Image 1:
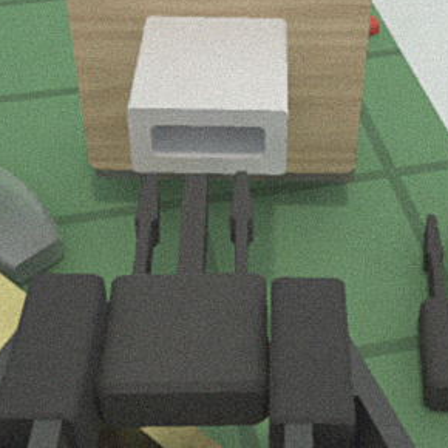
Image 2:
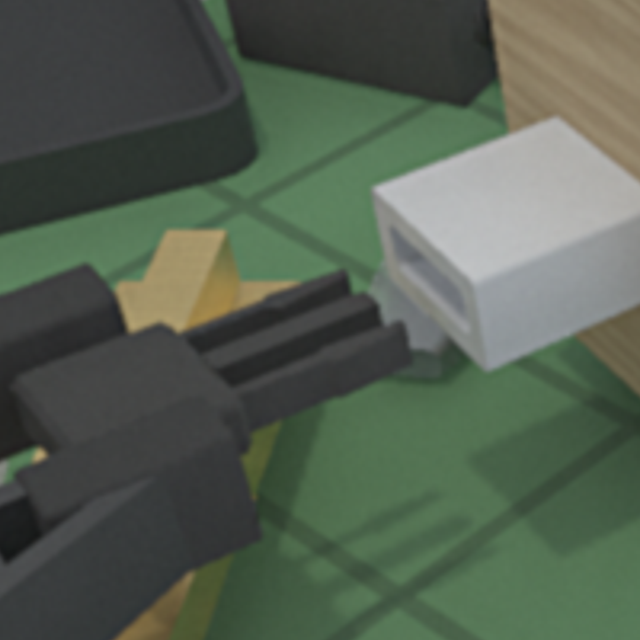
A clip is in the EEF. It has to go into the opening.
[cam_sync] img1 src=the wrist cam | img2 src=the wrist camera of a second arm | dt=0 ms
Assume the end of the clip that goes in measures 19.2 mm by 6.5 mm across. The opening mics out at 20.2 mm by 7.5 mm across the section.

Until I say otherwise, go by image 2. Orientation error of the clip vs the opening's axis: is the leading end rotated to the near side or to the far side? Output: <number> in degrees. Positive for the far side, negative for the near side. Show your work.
Leading end at (377, 315)
30 mm back along its center line: (163, 402)
If it were straight, that would be at (163, 405)
The difference has a component of 1.8 px to the near side
At about 1.51 px/mm, that's 1.8 / 1.51 = 1.2 mm
Its tail end leans asin(1.2 / 30) = 2° that way, so its leading end points to the far side
Answer: 2
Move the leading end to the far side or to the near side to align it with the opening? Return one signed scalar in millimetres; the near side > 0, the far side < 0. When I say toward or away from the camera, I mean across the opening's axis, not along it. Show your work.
Image 2: leading end at (377, 315), opening at (428, 278)
Image 1: leading end at (197, 185), opening at (208, 142)
Let g be the gap along the axis, d the offset away from image 2's camera, and s the offset downward in image 2
s ≈ 1.9 mm
In image 2 it looks 8.1 mm out along the axis: 0.95 g + 0.31 d = 8.1
In image 1 it looks -1.2 mm across the axis (right is positive): -0.74 d + 0.68 s = -1.2
Solving: g = 7.4 mm, d = 3.4 mm
Answer: 3.4
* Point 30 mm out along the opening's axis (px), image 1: (196, 272)
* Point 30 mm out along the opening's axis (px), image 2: (217, 366)
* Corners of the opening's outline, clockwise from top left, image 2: (388, 221), (462, 291), (470, 337), (397, 266)
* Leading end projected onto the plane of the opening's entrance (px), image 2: (427, 295)
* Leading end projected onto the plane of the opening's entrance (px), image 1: (200, 156)
